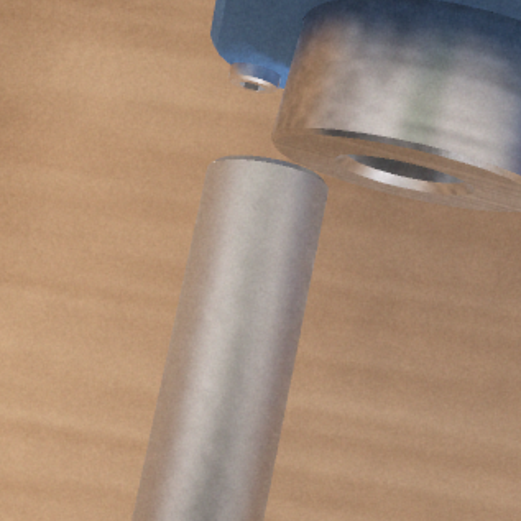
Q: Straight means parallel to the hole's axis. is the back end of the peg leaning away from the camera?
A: no
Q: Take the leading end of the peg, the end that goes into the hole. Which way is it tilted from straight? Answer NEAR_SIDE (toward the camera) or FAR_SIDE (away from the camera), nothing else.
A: FAR_SIDE
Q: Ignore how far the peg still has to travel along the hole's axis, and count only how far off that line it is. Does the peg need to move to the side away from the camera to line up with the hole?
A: Yes
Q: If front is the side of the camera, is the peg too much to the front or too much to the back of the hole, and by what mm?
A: Too much to the front, 9.4 mm.
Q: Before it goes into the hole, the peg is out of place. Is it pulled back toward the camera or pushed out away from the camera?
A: Pulled back
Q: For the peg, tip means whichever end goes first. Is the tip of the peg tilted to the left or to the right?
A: The tip is tilted to the left.
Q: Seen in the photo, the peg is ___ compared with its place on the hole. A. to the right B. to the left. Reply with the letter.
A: B
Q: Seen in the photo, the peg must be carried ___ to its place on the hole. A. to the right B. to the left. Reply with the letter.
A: A
